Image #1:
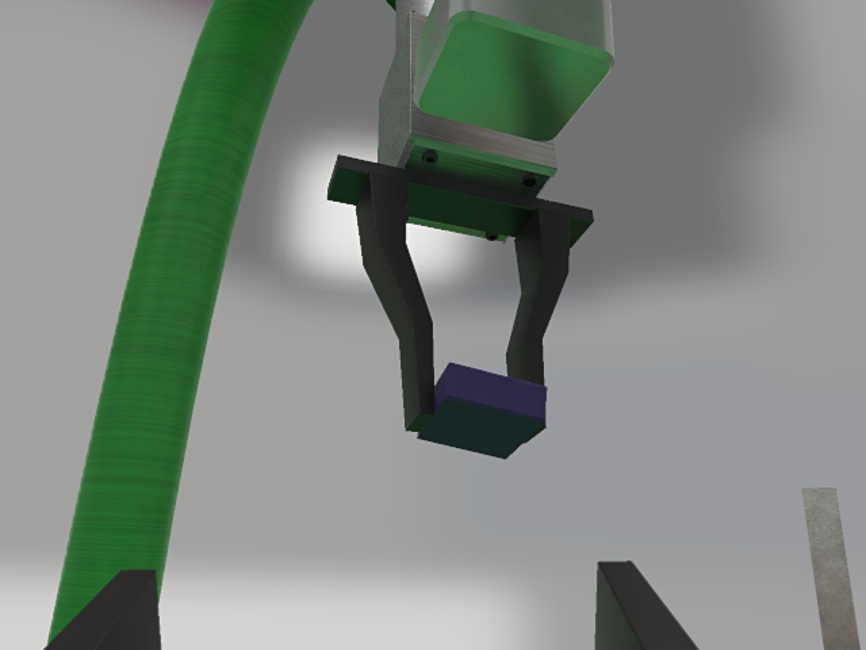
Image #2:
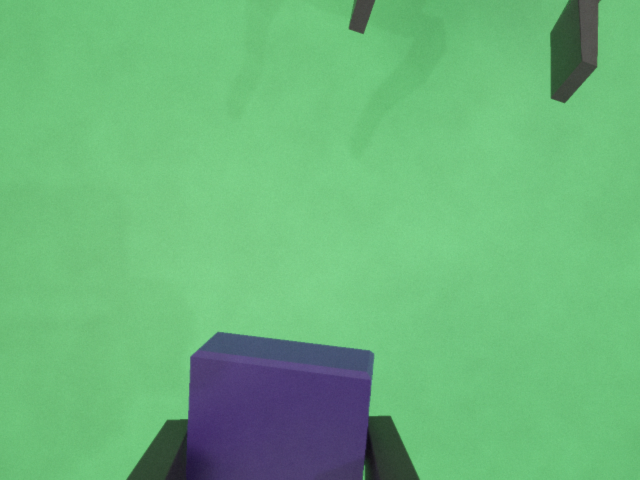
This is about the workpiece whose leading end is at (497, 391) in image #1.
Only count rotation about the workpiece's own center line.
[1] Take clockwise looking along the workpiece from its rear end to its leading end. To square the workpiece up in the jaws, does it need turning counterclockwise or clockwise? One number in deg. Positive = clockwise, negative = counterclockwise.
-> +9.7
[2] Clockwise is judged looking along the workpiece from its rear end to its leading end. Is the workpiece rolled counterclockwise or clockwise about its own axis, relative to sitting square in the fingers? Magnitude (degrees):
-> counterclockwise, 9.7°
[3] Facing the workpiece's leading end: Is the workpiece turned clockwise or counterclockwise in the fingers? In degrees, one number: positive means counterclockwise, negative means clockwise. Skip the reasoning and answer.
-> -9.7
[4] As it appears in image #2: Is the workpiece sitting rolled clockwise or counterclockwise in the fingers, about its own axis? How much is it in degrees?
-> clockwise, 9.7°
